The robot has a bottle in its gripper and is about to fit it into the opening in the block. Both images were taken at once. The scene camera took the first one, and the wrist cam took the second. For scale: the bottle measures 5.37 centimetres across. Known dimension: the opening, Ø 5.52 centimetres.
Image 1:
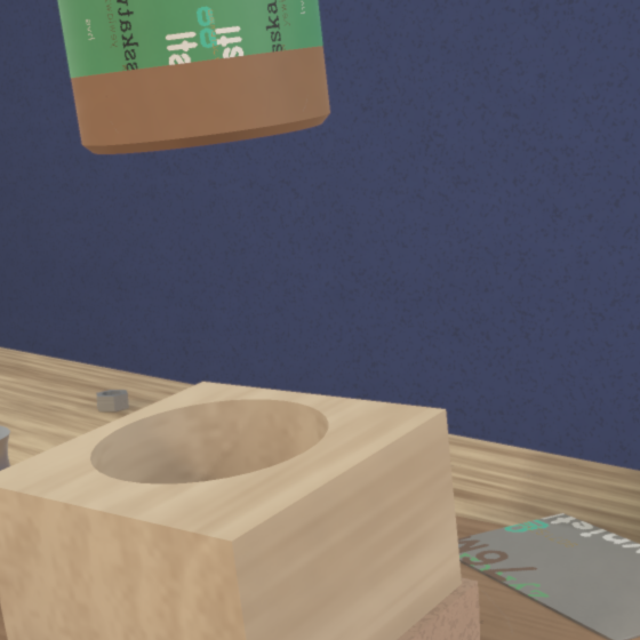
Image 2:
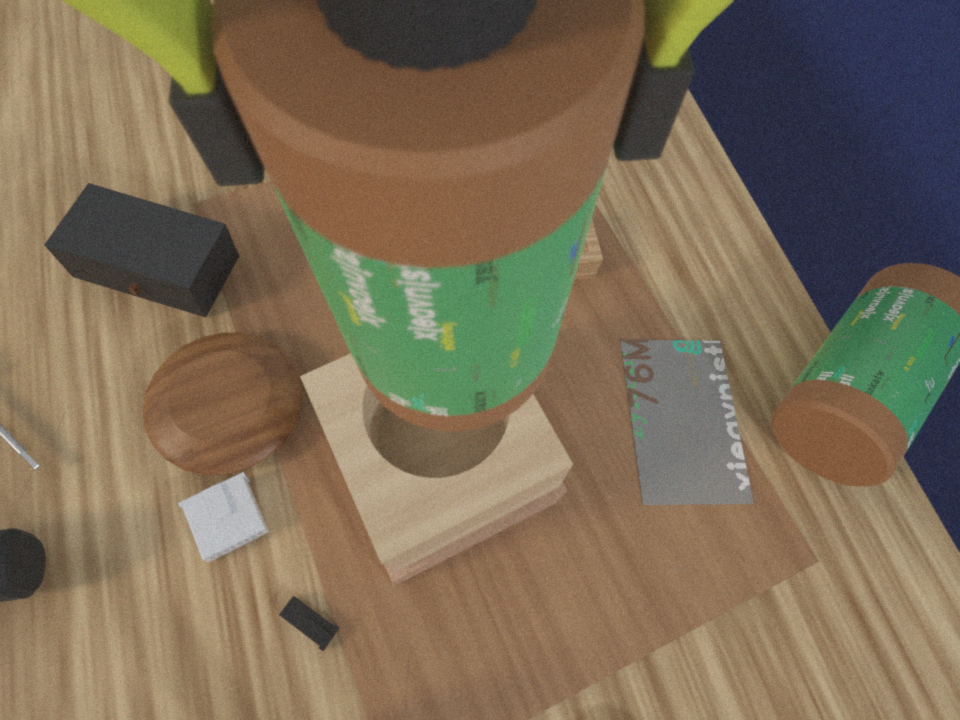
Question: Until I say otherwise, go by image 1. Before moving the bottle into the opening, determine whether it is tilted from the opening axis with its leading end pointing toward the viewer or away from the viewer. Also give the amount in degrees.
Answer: 0°

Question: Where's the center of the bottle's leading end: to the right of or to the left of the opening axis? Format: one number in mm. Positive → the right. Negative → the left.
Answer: 9

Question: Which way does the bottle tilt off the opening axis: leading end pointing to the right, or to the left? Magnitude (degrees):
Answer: 0°
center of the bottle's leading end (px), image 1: (208, 136)
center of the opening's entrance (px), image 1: (209, 437)
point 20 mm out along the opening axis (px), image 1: (197, 354)
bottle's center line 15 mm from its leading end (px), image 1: (198, 66)
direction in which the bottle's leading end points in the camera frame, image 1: [0.12, 0.96, 0.25]
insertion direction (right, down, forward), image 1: [0.12, 0.96, 0.25]
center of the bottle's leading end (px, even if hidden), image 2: (454, 338)
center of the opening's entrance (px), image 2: (436, 404)
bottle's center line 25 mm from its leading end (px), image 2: (450, 295)
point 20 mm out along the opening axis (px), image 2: (433, 386)
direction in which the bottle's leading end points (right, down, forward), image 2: [-0.01, 0.37, 0.93]
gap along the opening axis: 68 mm
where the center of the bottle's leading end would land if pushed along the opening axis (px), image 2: (459, 412)
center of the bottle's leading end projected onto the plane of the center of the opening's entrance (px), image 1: (249, 431)

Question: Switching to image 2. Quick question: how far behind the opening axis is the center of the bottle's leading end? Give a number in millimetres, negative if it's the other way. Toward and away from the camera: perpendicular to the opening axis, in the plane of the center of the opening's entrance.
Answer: -4

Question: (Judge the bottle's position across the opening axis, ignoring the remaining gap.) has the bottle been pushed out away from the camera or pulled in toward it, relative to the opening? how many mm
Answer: pulled in toward the camera, 4 mm

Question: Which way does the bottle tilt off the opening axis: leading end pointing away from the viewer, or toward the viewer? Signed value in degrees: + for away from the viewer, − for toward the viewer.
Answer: 0

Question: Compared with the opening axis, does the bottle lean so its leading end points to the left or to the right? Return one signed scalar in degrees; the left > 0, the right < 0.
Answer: 0

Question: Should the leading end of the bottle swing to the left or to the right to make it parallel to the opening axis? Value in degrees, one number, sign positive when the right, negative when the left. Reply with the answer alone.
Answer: 0
